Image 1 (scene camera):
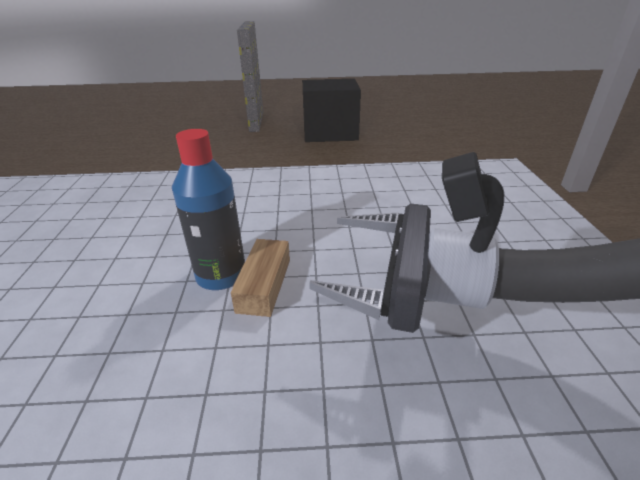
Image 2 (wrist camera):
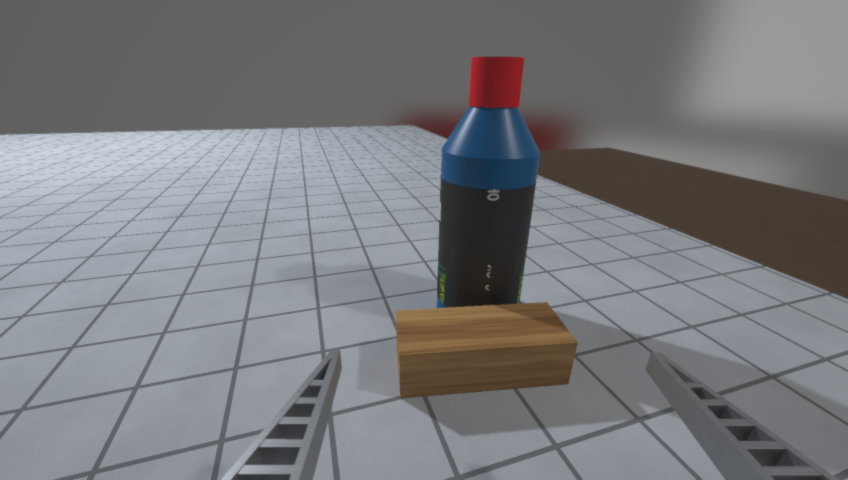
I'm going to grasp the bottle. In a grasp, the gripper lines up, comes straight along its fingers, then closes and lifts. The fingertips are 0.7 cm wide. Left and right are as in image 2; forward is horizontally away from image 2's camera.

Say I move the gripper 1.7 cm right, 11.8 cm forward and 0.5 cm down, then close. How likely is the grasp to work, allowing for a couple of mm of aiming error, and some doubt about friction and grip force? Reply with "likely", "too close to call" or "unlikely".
too close to call
